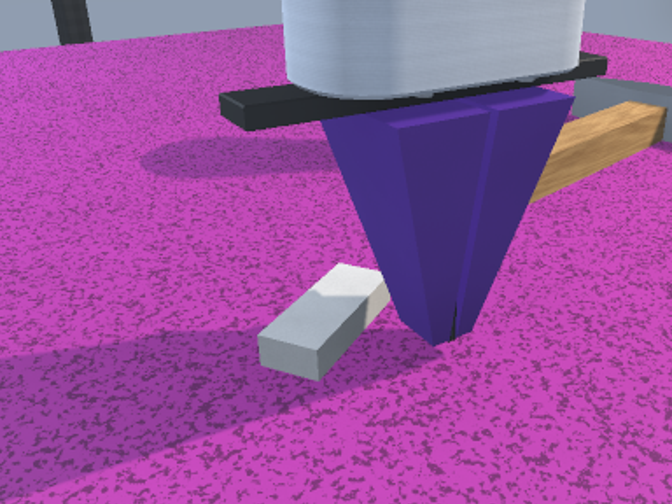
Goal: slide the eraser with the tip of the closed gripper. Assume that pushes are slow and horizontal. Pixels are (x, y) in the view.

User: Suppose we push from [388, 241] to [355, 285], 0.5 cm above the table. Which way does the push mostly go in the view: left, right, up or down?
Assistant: down

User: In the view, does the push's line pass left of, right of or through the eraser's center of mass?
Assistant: Through it

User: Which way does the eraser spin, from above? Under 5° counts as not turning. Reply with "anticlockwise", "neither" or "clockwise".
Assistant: neither
